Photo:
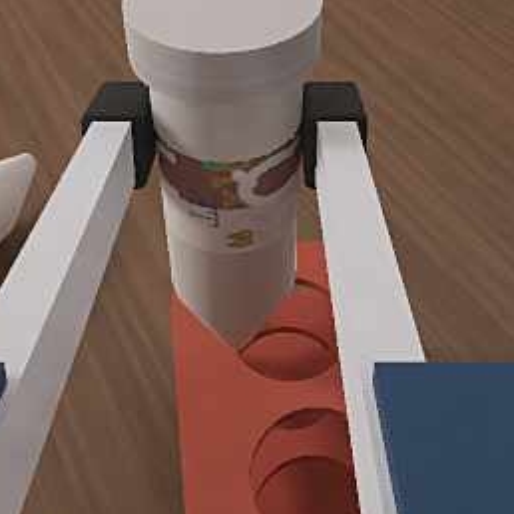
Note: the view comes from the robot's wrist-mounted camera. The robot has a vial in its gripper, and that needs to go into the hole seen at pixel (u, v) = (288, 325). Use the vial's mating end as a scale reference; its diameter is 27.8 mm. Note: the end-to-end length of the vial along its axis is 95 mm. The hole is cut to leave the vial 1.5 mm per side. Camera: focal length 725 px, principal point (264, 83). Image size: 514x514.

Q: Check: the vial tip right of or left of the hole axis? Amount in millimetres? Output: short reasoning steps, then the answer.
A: Leading end at (237, 336), hole at (288, 325)
Gap along the axis ≈ 6.7 mm
Pushed straight in, it lands at (237, 352)
Its miss has a component of 50.9 px left
Scale that way ≈ 3.93 px/mm
Offset = 50.9 / 3.93 = 13.0 mm
Final answer: 13.0 mm left
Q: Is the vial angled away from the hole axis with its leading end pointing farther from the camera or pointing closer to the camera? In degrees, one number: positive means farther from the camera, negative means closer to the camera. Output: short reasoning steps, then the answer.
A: Leading end at (237, 336)
50 mm back along its center line: (231, 189)
If it were straight, that would be at (231, 192)
The difference has a component of 3.2 px farther from the camera
At about 3.58 px/mm, that's 3.2 / 3.58 = 0.9 mm
Its top leans asin(0.9 / 50) = 1° that way, so its leading end points closer to the camera
Final answer: -1
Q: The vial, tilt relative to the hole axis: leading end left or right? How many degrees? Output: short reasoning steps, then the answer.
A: Leading end at (237, 336)
50 mm back along its center line: (231, 189)
If it were straight, that would be at (231, 192)
The difference has a component of 0.6 px left
At about 4.93 px/mm, that's 0.6 / 4.93 = 0.1 mm
Its top leans asin(0.1 / 50) = 0° that way
Final answer: 0°
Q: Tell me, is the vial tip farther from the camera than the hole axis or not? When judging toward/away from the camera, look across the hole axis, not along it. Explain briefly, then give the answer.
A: Leading end at (237, 336), hole at (288, 325)
Gap along the axis ≈ 6.7 mm
Pushed straight in, it lands at (237, 352)
Its miss has a component of 26.3 px closer to the camera
Scale that way ≈ 3.49 px/mm
Offset = 26.3 / 3.49 = 7.5 mm
Final answer: No
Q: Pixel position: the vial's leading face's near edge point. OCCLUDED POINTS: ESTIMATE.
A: (236, 349)
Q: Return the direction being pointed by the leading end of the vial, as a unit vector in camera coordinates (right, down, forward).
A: [0.00, 0.80, 0.59]
